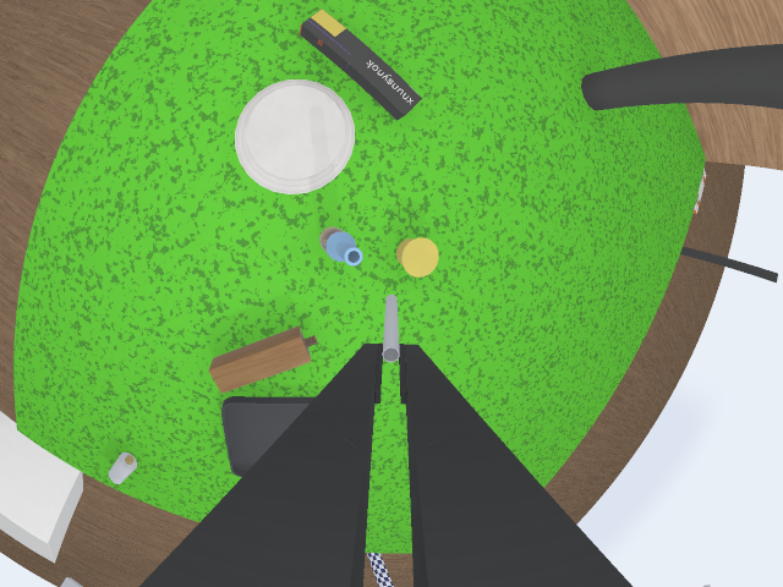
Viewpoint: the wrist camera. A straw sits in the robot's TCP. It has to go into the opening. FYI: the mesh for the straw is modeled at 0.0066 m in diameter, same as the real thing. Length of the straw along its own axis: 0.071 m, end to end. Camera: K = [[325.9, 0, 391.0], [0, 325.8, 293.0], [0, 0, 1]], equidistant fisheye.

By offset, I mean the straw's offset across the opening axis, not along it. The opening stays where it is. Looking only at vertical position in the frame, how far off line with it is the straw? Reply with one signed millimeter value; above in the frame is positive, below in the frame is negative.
-23 mm
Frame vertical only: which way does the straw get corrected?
Toward the top
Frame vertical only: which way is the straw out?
Toward the bottom
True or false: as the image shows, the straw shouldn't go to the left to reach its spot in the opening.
False
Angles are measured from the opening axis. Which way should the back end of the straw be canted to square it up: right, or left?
It should be canted right.
